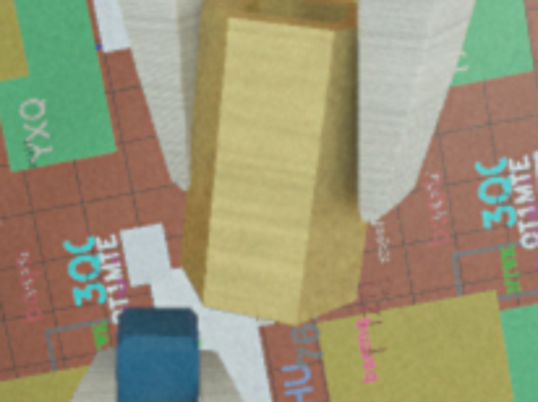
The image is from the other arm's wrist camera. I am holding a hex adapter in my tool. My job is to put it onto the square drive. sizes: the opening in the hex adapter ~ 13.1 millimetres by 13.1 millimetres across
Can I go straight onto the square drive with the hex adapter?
Not yet. Swing the hex adapter's tail end 3° left, pivoting on its leading end. Roll it 17° counterclockwise, as seen from its tail end. Shift the hex adapter 16.1 mm left and 3.0 mm farther from the camera. Then guide it straight on.
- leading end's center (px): (266, 284)
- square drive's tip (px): (158, 321)
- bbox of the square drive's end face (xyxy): [122, 305, 193, 338]
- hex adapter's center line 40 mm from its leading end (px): (296, 15)
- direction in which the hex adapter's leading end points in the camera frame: [-0.07, 0.93, 0.36]
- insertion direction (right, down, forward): [-0.01, 0.93, 0.37]
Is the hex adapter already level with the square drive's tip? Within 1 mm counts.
no
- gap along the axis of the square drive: 8.3 mm
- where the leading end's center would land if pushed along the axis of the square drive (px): (263, 334)
